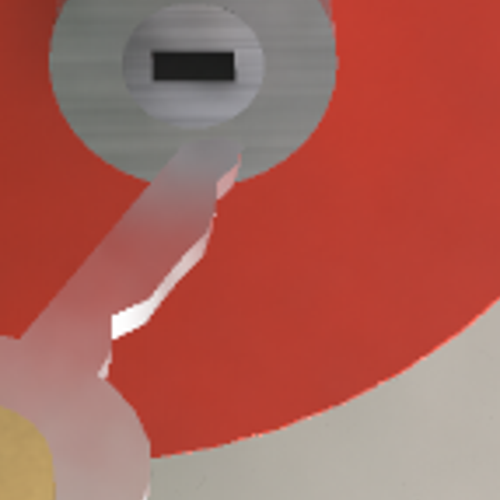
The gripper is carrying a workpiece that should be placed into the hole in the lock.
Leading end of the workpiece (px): (230, 151)
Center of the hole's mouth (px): (193, 66)
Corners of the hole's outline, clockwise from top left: (150, 51), (234, 50), (235, 81), (152, 82)
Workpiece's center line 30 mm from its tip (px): (72, 352)
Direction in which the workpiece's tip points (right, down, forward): [0.39, -0.45, 0.80]
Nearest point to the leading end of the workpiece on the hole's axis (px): (192, 100)
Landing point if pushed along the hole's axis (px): (230, 116)
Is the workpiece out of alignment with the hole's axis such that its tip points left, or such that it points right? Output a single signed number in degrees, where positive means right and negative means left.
24
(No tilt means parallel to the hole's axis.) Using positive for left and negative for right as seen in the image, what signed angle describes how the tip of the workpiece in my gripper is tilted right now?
-24°
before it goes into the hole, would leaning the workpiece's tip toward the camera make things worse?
yes
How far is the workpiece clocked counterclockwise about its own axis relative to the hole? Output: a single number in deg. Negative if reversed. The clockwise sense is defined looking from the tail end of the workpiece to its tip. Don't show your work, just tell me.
-11
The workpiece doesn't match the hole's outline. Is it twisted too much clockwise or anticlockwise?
clockwise
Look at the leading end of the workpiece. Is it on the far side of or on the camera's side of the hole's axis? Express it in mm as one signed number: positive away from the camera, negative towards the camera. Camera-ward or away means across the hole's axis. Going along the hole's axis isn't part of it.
5.2
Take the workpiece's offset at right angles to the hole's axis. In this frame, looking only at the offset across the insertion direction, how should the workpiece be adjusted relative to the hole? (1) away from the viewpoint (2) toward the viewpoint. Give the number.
2
